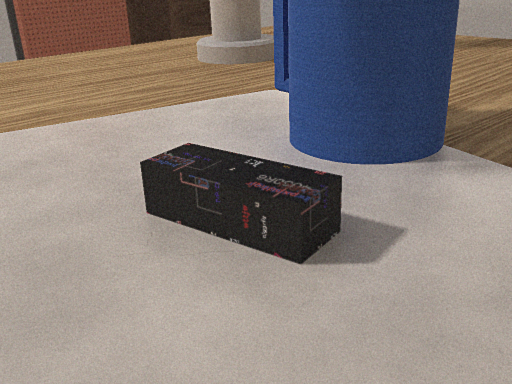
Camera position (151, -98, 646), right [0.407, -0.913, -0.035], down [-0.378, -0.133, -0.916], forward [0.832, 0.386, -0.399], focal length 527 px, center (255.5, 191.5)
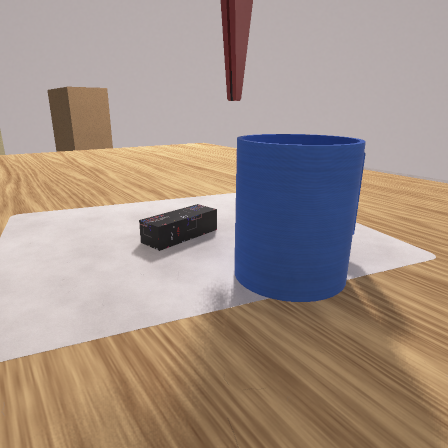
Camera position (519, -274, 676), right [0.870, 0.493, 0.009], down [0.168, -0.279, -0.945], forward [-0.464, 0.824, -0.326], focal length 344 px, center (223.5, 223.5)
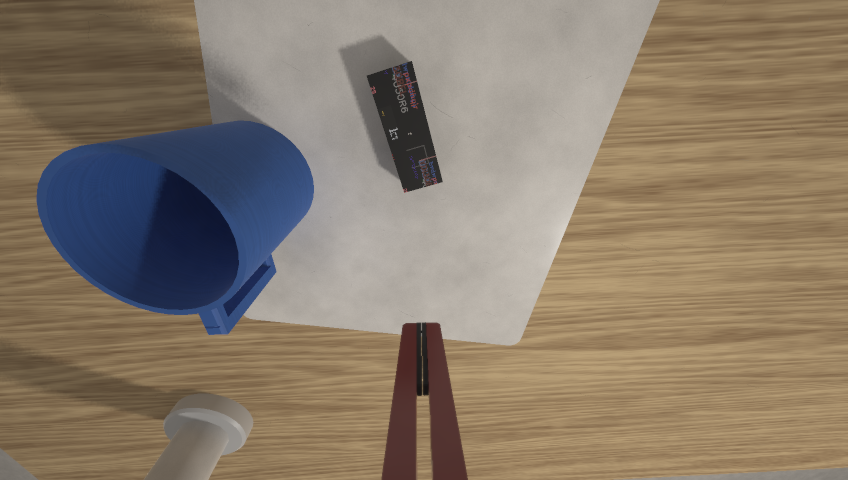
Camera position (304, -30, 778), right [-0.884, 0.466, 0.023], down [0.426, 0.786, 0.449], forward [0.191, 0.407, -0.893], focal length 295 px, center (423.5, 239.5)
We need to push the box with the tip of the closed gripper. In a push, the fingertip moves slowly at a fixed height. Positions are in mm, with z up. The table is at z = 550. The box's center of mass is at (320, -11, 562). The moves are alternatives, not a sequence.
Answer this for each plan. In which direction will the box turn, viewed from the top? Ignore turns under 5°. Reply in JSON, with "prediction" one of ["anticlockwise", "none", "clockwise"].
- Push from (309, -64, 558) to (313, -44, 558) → {"prediction": "none"}
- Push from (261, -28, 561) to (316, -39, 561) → {"prediction": "anticlockwise"}
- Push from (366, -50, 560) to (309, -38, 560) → {"prediction": "clockwise"}
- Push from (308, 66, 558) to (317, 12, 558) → {"prediction": "none"}
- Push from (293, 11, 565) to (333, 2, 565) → {"prediction": "clockwise"}
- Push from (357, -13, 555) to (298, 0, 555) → {"prediction": "anticlockwise"}
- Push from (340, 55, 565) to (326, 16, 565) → {"prediction": "none"}
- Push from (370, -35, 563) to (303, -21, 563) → {"prediction": "clockwise"}
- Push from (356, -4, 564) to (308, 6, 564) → {"prediction": "anticlockwise"}
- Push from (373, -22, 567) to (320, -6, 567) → {"prediction": "anticlockwise"}
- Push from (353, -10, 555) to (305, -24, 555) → {"prediction": "clockwise"}
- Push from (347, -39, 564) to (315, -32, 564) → {"prediction": "clockwise"}
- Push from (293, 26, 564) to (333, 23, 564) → {"prediction": "clockwise"}
